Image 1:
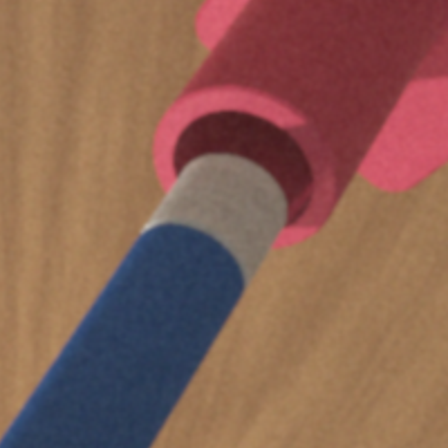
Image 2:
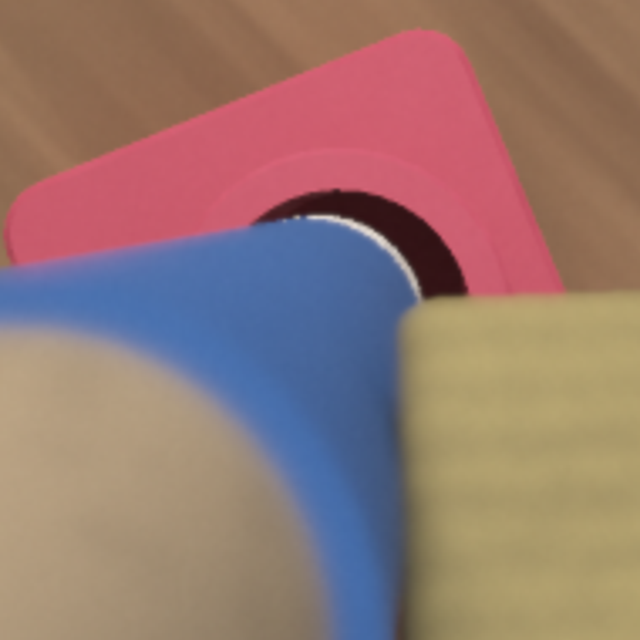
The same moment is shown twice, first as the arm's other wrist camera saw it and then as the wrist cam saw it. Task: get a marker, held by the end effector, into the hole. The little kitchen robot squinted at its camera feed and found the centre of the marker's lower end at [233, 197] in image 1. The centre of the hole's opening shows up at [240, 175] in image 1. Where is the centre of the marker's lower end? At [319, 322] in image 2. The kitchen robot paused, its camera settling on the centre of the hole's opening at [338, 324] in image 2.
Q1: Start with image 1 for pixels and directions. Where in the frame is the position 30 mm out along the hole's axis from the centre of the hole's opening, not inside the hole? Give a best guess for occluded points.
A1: [134, 336]
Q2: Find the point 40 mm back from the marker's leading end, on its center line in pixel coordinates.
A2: [88, 424]
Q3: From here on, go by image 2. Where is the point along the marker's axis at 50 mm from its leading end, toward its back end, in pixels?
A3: [256, 390]
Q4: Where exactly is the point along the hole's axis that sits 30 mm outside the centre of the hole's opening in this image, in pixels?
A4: [317, 356]
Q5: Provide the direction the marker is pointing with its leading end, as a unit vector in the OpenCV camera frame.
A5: [0.02, 0.14, 0.99]
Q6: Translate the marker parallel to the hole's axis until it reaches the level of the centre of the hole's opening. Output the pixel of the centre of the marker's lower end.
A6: [321, 320]
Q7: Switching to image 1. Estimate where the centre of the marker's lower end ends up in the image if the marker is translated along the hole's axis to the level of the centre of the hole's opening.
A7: [243, 183]
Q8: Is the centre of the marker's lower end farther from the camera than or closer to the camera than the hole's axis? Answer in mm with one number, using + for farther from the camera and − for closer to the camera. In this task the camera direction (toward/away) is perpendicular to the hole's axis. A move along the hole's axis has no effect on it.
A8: 1.0
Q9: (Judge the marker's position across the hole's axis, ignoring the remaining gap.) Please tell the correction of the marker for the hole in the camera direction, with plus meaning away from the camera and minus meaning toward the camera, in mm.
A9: -1.0 mm
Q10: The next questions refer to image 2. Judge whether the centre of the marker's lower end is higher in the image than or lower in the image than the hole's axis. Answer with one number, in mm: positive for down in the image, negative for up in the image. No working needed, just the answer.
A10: -0.3
